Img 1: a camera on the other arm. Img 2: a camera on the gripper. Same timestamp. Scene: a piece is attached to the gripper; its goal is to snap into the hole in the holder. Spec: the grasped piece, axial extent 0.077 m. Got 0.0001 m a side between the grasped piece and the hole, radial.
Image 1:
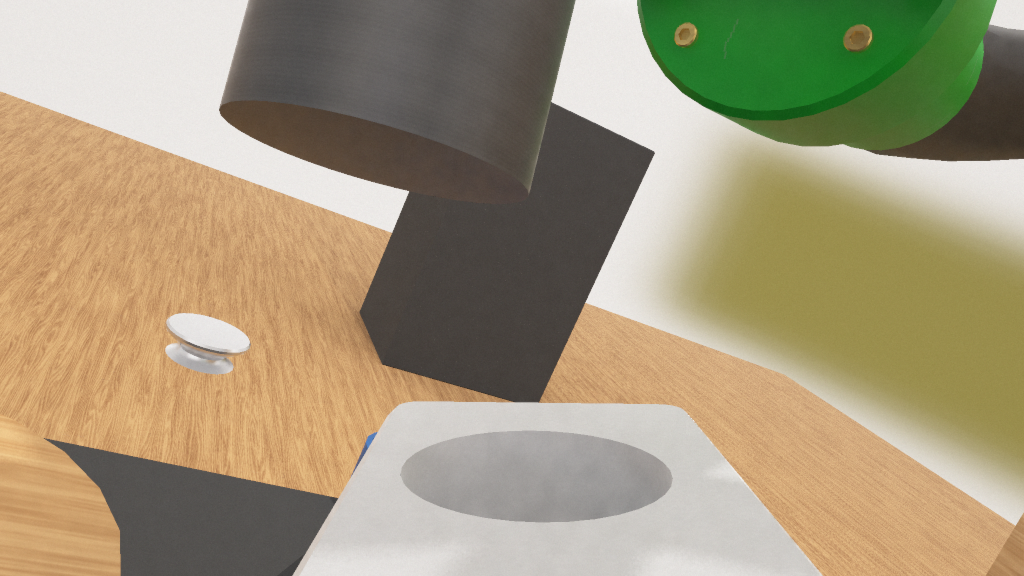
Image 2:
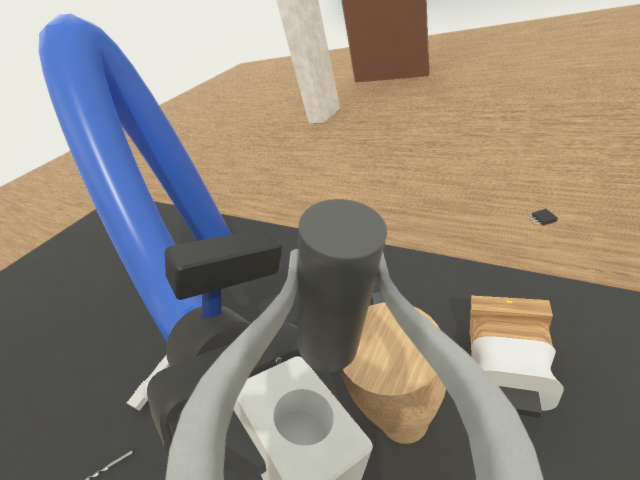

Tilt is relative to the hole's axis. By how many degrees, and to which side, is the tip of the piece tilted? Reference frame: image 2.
2° to the right
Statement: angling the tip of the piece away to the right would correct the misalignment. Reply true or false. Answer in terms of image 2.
false
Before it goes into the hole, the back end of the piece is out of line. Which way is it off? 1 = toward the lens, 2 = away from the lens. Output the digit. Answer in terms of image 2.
1
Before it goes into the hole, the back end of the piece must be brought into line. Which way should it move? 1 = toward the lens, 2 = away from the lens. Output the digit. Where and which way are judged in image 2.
2
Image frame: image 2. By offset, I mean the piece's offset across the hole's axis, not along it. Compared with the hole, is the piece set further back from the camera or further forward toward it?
Further back
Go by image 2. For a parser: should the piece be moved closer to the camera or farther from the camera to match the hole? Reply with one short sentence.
It should be moved closer to the camera.
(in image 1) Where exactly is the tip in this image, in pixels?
[378, 159]
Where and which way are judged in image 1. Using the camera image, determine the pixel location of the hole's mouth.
[535, 468]
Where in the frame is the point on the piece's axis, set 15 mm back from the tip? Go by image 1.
[416, 11]
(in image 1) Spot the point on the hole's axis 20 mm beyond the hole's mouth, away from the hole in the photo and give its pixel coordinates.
[538, 289]
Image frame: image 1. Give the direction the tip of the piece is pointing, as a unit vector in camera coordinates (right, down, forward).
[-0.23, 0.97, -0.07]
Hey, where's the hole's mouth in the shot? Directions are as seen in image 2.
[303, 415]
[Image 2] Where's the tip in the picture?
[327, 342]
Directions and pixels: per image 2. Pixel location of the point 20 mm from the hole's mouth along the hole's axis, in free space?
[308, 388]
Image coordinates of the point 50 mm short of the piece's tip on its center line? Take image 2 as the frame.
[336, 277]
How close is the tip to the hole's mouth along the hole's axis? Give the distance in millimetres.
33 mm
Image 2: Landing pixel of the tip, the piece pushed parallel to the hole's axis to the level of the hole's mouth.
[319, 388]
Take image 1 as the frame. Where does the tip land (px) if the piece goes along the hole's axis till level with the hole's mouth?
[380, 495]
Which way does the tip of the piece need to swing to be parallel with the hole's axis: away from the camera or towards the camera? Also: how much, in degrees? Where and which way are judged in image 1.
away, 9°
